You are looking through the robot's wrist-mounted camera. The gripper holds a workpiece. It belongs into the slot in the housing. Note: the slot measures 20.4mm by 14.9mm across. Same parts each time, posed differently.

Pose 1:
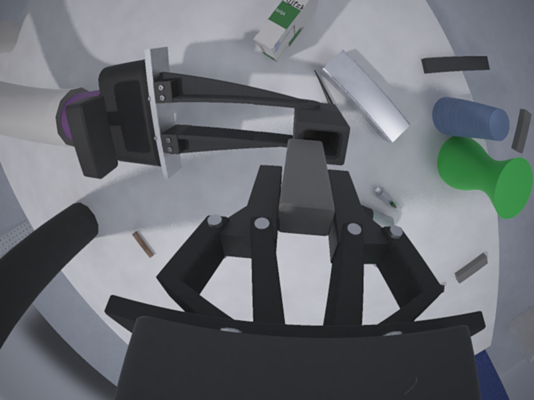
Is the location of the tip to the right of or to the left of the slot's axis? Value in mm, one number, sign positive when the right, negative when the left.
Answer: -9.7

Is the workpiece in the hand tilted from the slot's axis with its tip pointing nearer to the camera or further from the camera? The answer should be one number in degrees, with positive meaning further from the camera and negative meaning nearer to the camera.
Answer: 2

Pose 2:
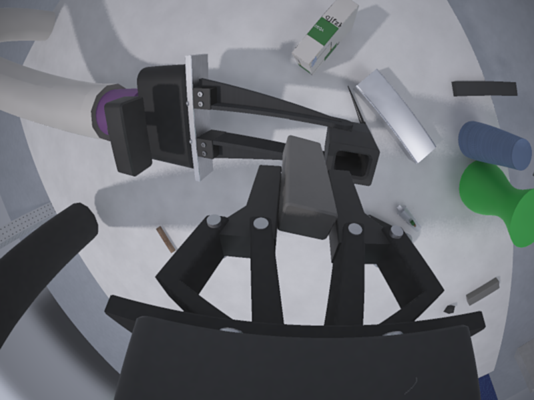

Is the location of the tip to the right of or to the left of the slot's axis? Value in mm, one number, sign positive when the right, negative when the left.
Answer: -28.1

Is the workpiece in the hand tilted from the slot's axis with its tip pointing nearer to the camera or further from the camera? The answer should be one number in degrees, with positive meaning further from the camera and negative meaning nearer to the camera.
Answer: -2

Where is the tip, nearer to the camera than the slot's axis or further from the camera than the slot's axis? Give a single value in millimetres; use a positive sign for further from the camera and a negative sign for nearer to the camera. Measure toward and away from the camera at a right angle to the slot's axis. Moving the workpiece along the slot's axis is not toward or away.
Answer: -15.1

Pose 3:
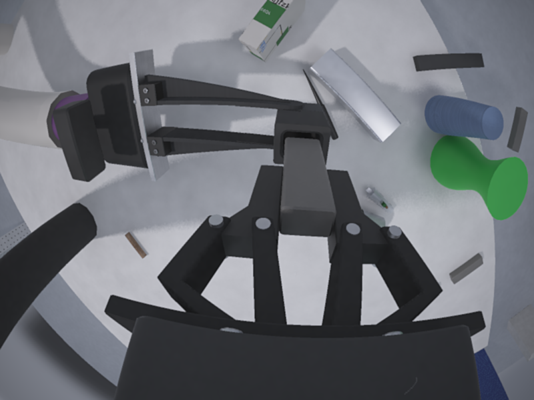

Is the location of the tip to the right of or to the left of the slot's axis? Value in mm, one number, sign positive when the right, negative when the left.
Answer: 0.0

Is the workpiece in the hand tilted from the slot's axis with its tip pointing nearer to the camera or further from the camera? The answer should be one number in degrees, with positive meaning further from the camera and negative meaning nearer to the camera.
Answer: 0

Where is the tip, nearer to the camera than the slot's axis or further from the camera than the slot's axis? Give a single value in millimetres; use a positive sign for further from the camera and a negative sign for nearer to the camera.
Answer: 0.0

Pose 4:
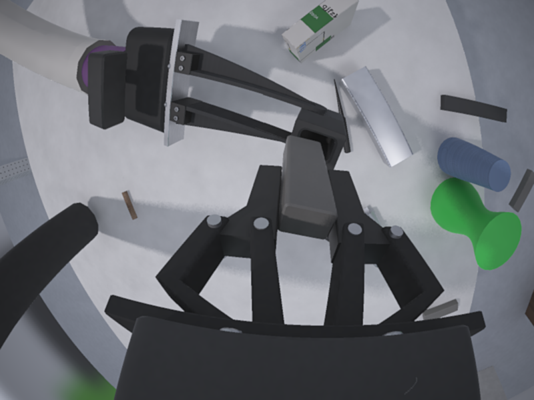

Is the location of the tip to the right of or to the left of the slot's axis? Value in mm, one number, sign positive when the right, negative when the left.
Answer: -7.0

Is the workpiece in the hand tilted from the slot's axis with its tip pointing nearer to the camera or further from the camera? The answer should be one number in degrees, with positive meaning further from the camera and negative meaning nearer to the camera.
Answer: -1

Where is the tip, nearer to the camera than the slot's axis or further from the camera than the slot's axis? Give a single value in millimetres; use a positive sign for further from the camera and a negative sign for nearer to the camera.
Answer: -1.2

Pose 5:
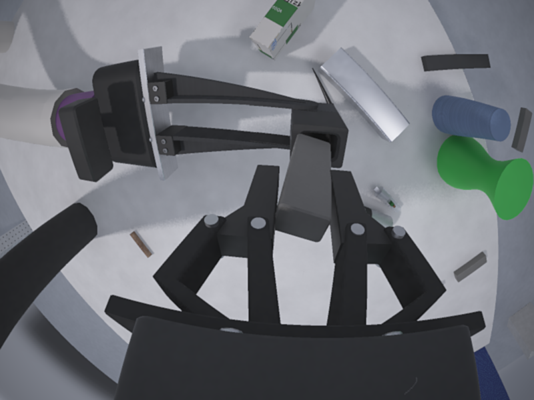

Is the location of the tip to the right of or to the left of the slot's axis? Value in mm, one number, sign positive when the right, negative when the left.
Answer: -4.2

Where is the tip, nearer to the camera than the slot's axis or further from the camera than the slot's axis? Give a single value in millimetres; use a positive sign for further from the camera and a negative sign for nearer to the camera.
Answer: -1.8

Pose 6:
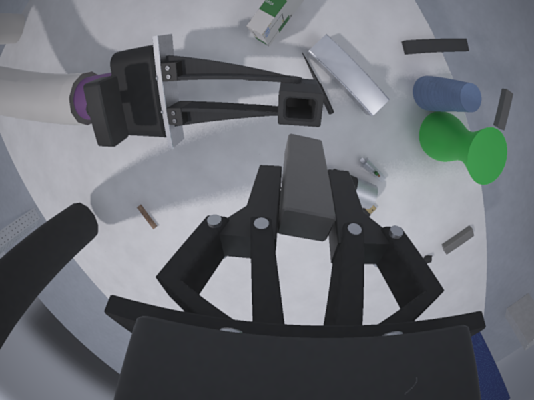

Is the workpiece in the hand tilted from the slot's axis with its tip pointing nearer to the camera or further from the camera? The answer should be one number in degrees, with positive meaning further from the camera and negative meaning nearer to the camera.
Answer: 0

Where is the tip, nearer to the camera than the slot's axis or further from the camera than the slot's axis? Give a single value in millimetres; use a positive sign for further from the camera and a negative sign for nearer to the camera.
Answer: 6.2

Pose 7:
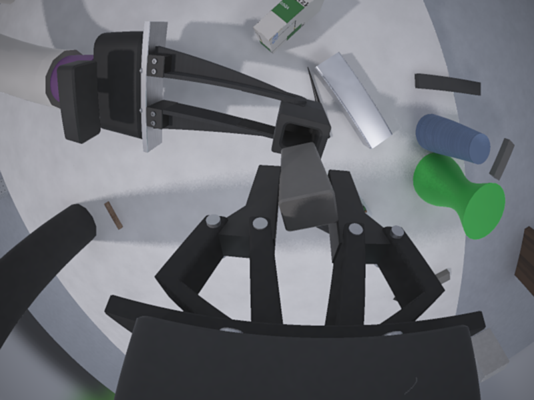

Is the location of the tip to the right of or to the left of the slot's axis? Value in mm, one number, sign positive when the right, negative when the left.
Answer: -1.2

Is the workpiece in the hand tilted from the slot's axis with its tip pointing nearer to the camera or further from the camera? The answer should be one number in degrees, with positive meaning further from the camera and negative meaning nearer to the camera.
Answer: 9

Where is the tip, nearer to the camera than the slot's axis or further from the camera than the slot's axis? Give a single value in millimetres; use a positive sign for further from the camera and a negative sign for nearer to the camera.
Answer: 4.6

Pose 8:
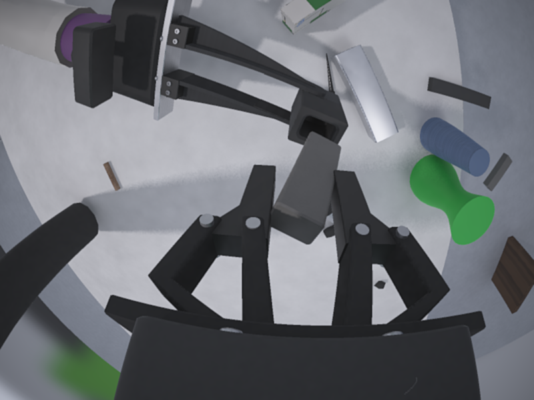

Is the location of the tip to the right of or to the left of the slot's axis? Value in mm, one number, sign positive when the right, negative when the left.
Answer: 1.5

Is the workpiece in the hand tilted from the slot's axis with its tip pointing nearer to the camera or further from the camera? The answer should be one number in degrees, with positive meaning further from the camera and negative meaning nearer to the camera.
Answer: 6

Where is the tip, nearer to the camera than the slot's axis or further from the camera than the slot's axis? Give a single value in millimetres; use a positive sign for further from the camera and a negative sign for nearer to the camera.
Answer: -1.0
